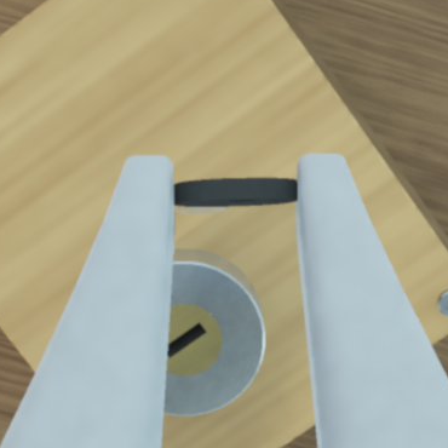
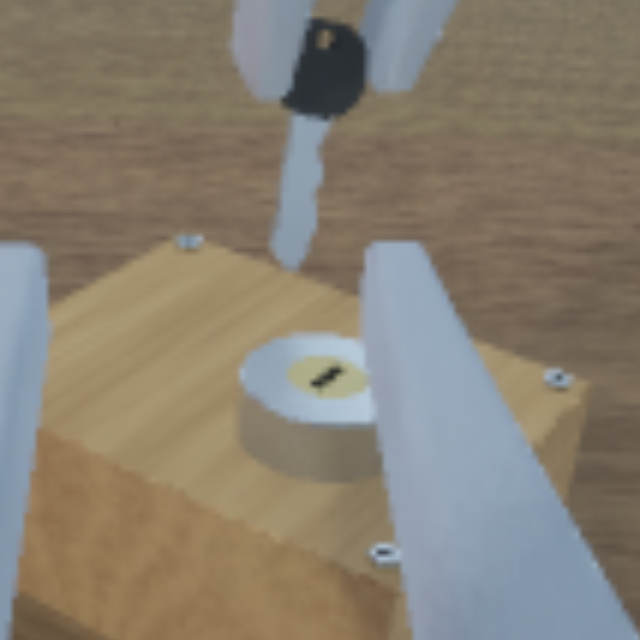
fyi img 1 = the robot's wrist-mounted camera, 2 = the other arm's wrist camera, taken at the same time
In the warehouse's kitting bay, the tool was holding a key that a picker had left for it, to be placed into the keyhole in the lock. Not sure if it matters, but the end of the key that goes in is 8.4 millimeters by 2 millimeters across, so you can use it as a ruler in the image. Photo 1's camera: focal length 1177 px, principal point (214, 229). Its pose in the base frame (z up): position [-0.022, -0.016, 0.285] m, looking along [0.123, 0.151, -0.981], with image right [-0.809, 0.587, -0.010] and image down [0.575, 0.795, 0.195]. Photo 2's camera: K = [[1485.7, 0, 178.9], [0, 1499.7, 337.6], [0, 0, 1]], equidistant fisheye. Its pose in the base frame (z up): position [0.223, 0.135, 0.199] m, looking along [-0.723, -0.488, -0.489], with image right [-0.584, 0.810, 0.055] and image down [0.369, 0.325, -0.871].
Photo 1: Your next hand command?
Tilt the key's tail end 10 degrees left and 14 degrees down in the image, pivoting on its tip. Twist it 35 degrees counterclockwise, as seen from its tail end. Move the key 3 mm left and 27 mm down in the image. Then guide it straight in.
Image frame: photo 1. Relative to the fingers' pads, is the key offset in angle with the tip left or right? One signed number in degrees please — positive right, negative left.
-10
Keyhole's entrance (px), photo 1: (184, 340)
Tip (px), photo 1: (197, 208)
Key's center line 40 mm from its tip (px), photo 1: (238, 191)
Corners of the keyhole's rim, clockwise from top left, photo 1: (162, 348), (199, 322), (207, 332), (169, 358)
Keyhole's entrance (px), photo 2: (328, 377)
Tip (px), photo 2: (288, 266)
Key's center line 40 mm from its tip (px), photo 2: (322, 54)
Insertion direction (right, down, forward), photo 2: [-0.06, 0.87, 0.49]
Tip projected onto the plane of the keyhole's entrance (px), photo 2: (285, 303)
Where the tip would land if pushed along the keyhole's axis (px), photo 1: (198, 200)
